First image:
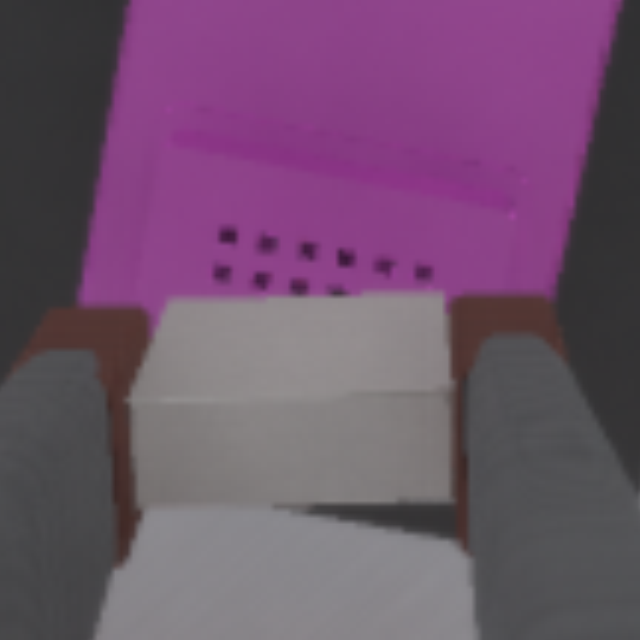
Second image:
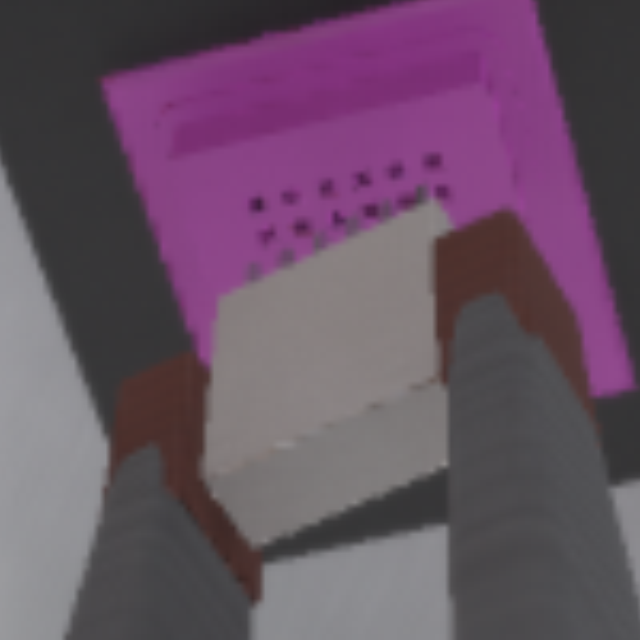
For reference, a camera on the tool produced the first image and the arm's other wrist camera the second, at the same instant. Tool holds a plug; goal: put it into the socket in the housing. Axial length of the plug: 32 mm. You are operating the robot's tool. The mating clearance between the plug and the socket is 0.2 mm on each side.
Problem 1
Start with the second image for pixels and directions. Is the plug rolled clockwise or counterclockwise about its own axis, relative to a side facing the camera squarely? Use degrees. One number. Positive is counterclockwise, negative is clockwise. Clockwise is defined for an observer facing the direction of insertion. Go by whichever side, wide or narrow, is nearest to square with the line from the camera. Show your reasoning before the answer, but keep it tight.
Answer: Across its tip, its midline runs from [259, 283] to [436, 201]
Square to the camera, that would run from [246, 242] to [448, 242]
So it's rolled about 28° counterclockwise
Final answer: 28
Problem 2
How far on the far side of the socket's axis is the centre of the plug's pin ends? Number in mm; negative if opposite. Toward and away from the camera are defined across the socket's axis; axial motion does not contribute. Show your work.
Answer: The second image: tip at [347, 242], socket at [349, 200]
The first image: tip at [311, 322], socket at [322, 274]
Let g be the gap along the axis, d the offset away from the second image's camera, and s the offset to the right in the second image
s ≈ -0.2 mm
In the second image it looks 3.9 mm out along the axis: 0.49 g + 0.87 d = 3.9
In the first image it looks 4.1 mm out along the axis: 0.29 g - 0.92 d - 0.26 s = 4.1
Solving: g = 10.1 mm, d = -1.2 mm
Final answer: -1.2
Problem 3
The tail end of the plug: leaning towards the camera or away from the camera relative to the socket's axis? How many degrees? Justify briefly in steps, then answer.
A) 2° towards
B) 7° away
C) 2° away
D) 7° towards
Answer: Tip at [347, 242]
30 mm back along its center line: [347, 450]
If it were straight, that would be at [347, 438]
The difference has a component of 11.6 px away from the camera
At about 10.52 px/mm, that's 11.6 / 10.52 = 1.1 mm
Its tail end leans asin(1.1 / 30) = 2° that way, so its tip points towards the camera
Final answer: C
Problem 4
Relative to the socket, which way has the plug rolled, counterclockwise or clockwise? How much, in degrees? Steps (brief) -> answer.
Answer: Across its tip, its midline runs from [259, 283] to [436, 201]
Matched to the socket, that would run from [250, 265] to [444, 219]
So it's rolled about 13° counterclockwise
Final answer: Counterclockwise, 13°
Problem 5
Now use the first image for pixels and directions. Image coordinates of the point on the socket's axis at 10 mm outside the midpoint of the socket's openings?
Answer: [316, 308]
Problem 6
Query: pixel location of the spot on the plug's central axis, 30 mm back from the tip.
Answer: [294, 443]
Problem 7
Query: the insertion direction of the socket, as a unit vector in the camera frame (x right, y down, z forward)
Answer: [-0.02, -0.24, 0.97]
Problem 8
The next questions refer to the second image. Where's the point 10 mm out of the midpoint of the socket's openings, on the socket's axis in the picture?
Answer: [349, 254]
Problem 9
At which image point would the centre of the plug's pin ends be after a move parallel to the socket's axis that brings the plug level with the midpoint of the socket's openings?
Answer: [346, 189]
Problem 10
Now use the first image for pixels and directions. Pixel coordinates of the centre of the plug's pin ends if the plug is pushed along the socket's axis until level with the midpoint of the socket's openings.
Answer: [318, 287]
